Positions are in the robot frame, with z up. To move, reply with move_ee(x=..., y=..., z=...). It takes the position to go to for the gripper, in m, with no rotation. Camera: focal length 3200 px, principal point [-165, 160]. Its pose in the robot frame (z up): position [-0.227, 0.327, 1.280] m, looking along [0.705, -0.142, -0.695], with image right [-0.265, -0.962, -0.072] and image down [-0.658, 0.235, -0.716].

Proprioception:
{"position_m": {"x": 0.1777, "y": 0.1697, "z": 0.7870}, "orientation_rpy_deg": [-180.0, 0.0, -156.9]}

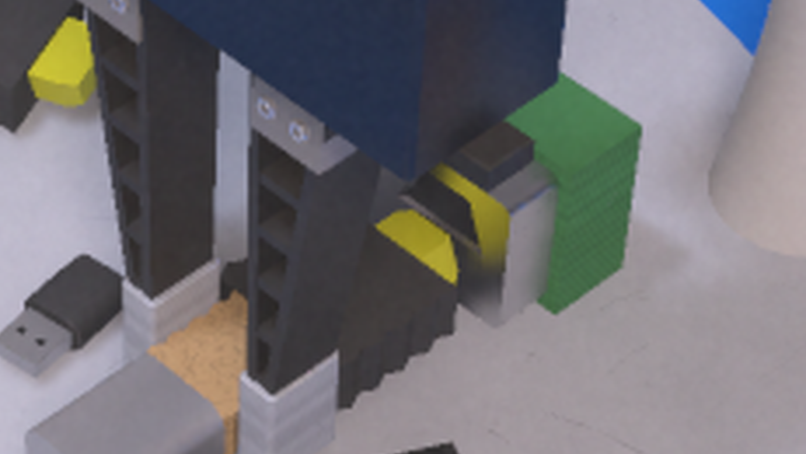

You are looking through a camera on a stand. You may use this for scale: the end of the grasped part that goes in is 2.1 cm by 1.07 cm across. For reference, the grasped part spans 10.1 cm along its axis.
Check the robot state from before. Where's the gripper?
{"x": 0.1777, "y": 0.1697, "z": 0.7870}
